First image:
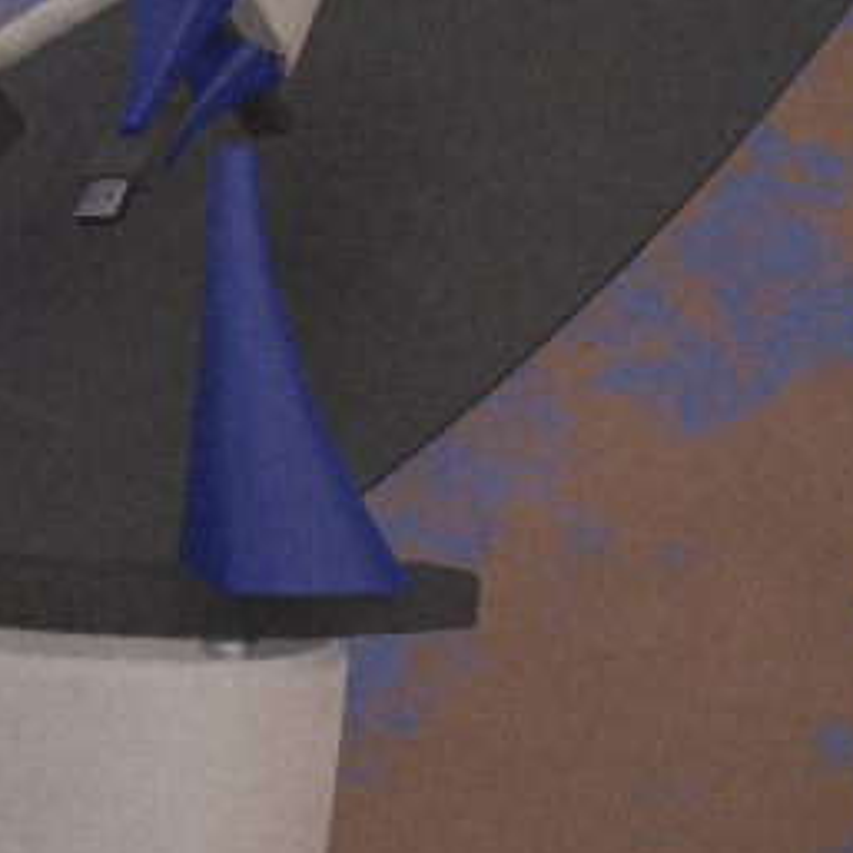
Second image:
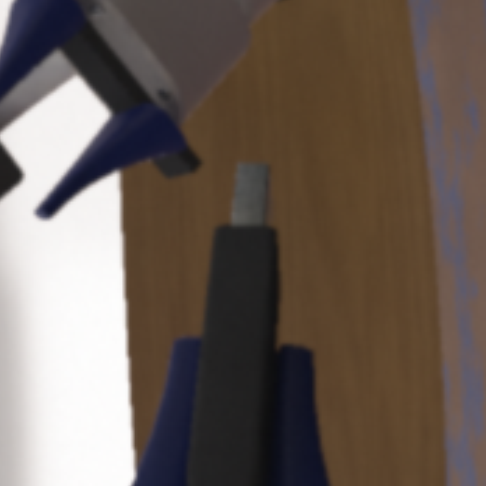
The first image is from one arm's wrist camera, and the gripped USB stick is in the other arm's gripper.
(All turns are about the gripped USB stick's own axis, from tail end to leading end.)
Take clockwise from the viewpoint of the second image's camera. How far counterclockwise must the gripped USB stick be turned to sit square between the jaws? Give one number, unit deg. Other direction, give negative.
-5.6
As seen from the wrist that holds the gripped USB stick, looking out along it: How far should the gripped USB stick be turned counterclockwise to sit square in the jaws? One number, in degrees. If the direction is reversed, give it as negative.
-5.6
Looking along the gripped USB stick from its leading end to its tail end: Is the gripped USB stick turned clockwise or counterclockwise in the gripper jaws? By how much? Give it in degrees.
clockwise, 5.6 degrees
